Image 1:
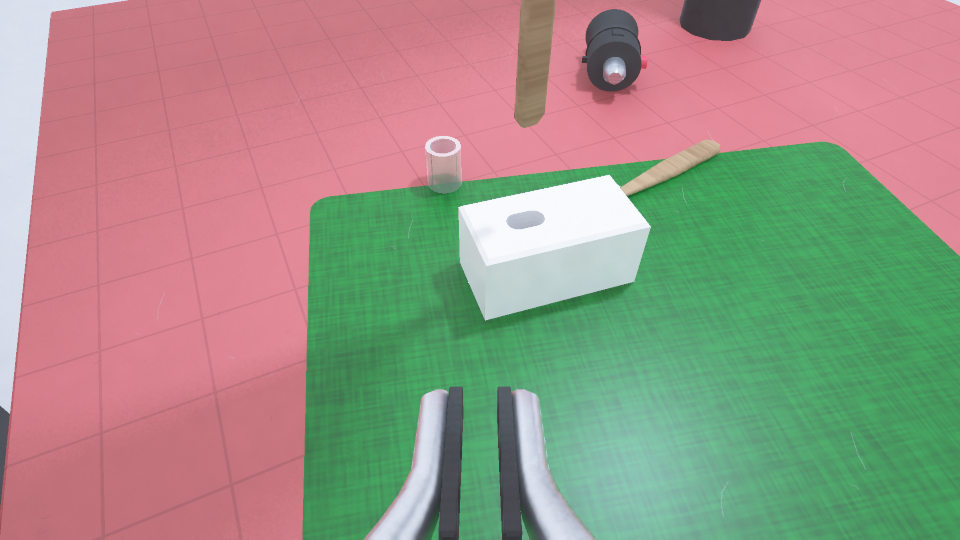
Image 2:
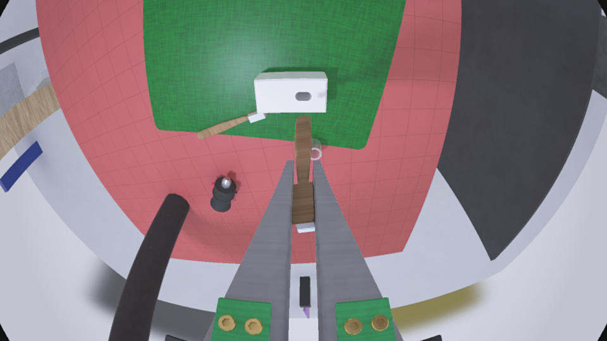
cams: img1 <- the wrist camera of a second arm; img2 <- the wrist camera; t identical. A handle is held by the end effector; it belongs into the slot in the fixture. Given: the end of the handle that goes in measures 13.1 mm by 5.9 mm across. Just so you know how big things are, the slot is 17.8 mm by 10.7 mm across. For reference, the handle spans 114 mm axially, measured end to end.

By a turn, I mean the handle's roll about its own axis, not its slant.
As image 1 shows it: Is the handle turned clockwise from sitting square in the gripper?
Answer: no
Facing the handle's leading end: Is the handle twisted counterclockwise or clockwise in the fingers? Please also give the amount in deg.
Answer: clockwise, 11°
